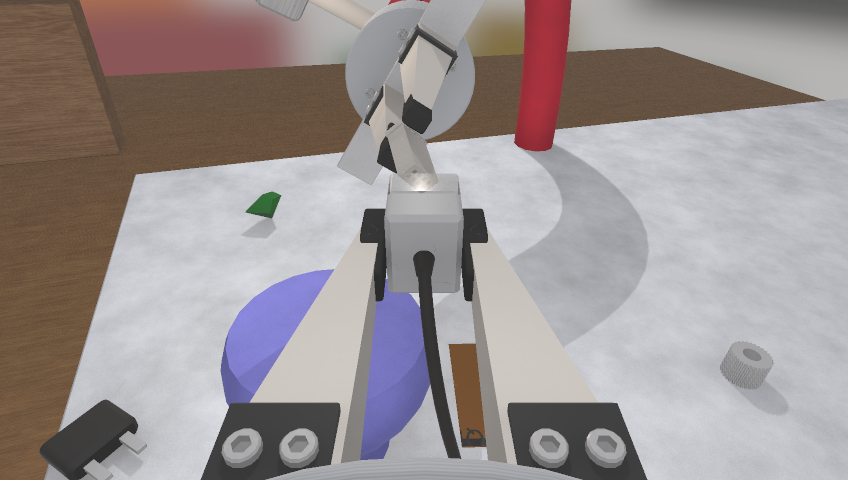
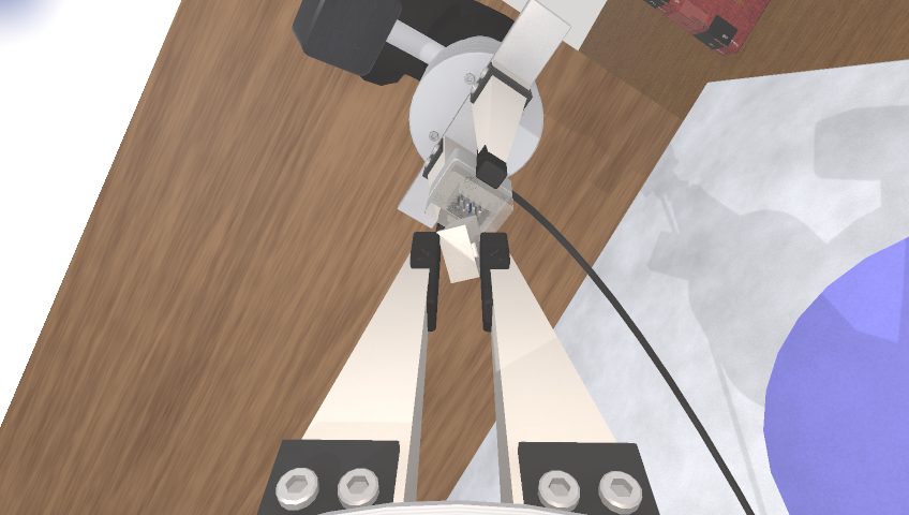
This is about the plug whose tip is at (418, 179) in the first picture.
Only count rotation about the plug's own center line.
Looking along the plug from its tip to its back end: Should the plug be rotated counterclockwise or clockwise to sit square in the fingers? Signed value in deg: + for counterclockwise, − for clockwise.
16
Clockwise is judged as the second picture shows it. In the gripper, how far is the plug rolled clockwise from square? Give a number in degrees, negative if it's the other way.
-16
